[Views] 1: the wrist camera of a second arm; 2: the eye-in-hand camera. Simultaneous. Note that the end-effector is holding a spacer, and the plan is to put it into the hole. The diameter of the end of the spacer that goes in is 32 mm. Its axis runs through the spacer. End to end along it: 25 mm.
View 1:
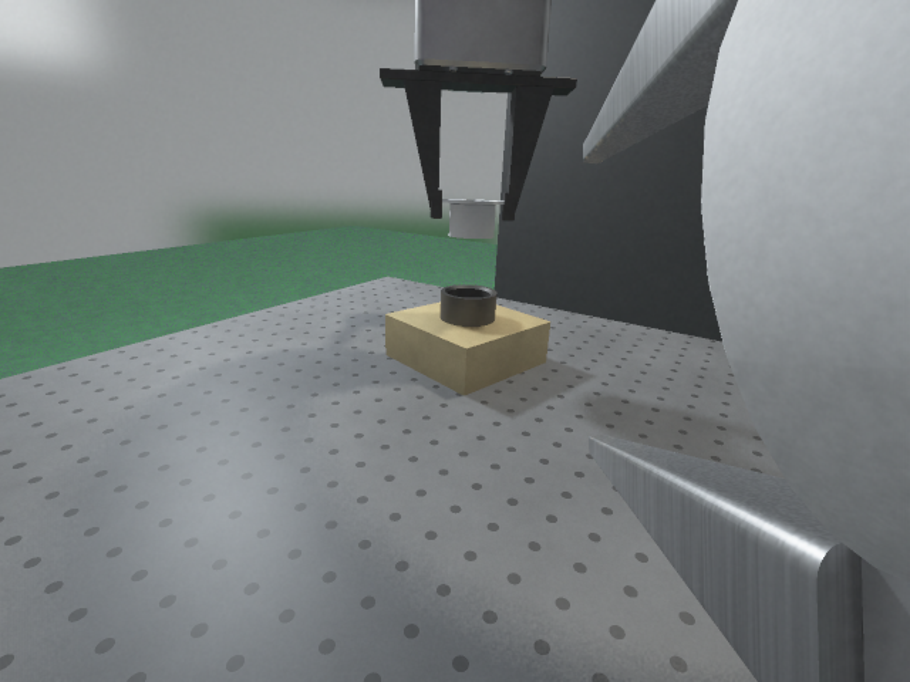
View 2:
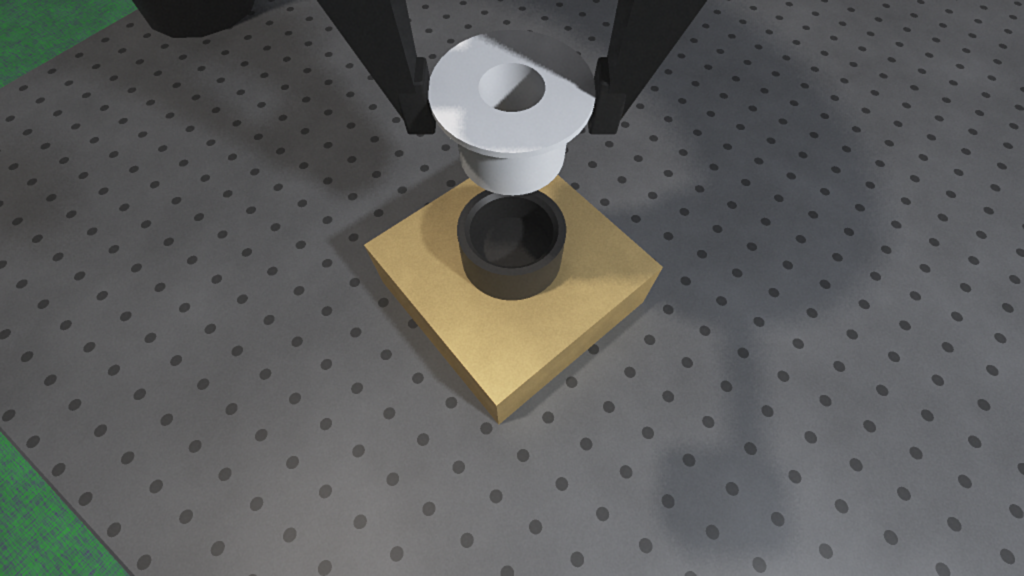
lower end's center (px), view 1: (471, 236)
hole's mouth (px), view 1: (468, 291)
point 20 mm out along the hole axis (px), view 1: (470, 264)
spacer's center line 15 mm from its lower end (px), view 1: (472, 214)
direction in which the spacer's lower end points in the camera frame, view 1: [-0.04, 0.95, 0.31]
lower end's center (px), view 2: (512, 151)
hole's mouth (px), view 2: (511, 227)
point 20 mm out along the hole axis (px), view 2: (511, 194)
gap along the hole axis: 40.2 mm
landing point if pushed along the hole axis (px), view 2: (511, 227)
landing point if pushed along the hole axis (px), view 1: (468, 291)
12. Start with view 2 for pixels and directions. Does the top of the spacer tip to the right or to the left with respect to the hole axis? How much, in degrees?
0°
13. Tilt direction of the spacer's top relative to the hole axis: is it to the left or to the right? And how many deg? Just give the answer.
0°
